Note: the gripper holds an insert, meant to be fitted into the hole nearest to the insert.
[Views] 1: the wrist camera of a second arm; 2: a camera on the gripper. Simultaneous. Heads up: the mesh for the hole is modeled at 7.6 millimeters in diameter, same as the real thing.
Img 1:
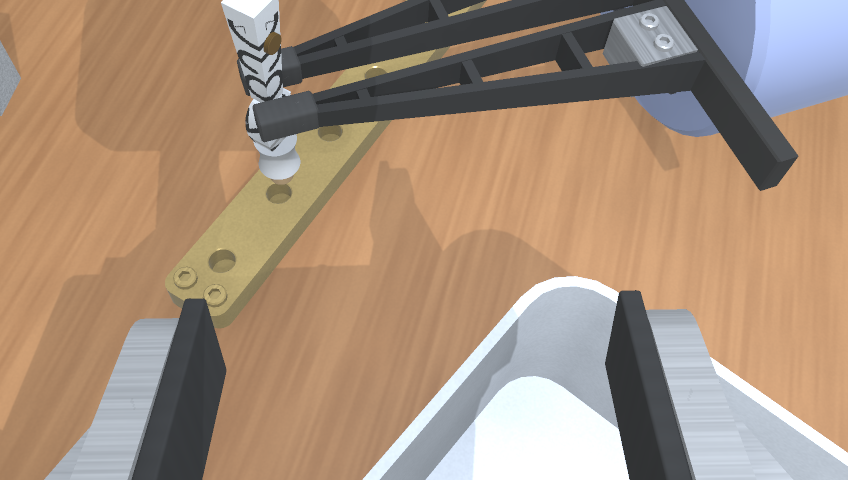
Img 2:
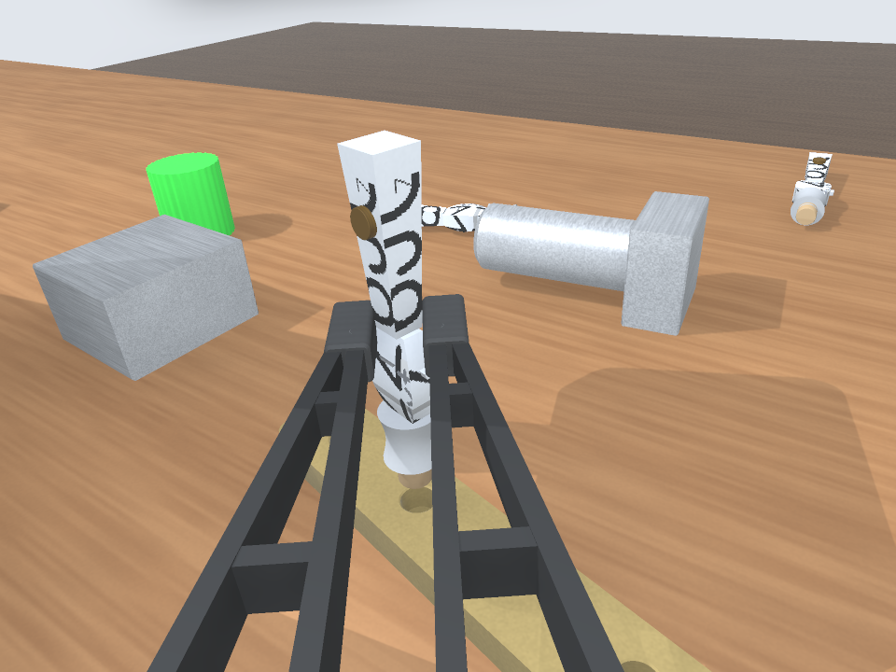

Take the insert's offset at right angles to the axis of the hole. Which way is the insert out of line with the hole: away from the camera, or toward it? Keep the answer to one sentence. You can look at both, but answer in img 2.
It is out of line toward the camera.
